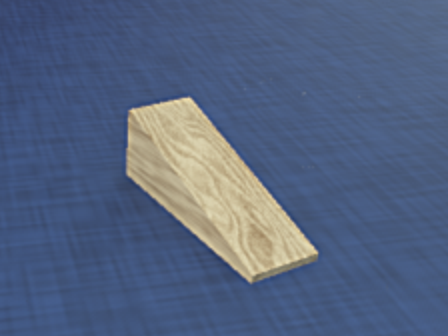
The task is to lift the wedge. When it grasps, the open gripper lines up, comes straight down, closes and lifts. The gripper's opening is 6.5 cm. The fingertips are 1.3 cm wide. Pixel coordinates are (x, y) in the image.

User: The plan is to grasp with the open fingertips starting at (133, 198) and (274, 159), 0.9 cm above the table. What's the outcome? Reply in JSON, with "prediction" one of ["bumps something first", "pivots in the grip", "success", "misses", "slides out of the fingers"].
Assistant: {"prediction": "success"}
